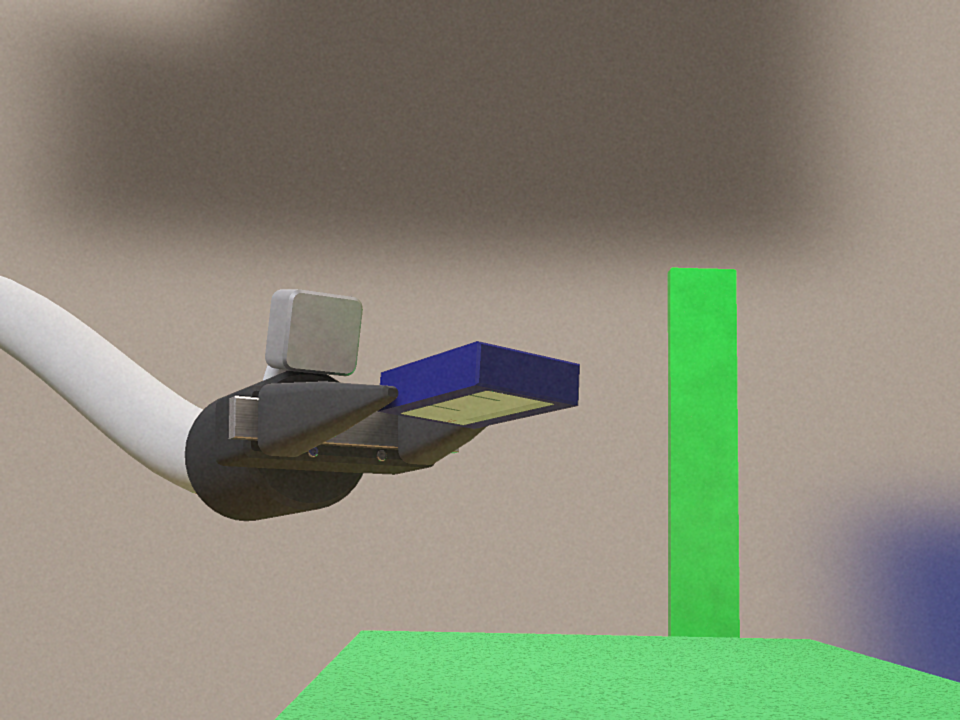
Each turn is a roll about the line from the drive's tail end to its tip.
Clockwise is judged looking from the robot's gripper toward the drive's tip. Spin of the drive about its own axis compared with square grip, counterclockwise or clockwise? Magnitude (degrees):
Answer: 4.8 degrees counterclockwise
